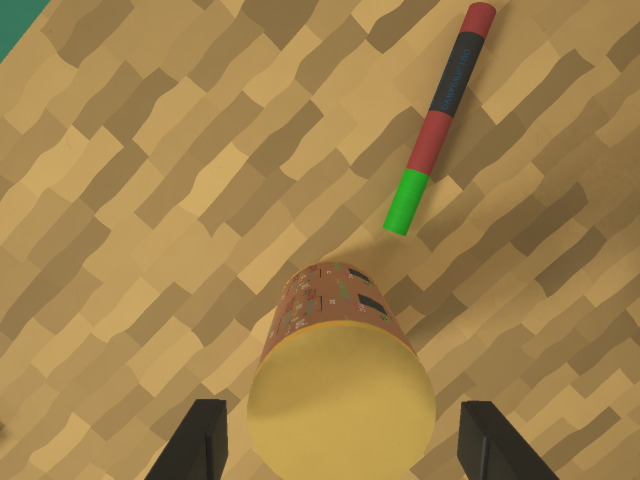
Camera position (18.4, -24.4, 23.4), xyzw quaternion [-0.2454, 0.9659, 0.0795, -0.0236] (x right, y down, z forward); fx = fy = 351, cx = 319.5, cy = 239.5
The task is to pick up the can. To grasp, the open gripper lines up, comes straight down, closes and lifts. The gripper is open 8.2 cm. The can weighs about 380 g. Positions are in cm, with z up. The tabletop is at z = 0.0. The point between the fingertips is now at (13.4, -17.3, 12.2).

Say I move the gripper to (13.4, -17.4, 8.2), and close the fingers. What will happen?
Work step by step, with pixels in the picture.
Open fingertips: (251, 364) and (426, 365)
Their height above the table: 8.2 cm
Way in: clear.
The fingers overlap it by 2.8 cm from their tips.
Width at the pads: 7.2 cm
Once gripped, the pads press on it head-on.
Weight: about 380 g
Center of mass: (334, 348), 0.5 cm horizontally from the middle of where it's gripped
The pads can hold that.
Answer: It's held firmly, and lifts cleanly.

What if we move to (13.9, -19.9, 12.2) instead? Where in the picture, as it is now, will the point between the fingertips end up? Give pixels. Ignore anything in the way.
(369, 360)

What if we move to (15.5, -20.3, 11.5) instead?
(333, 321)
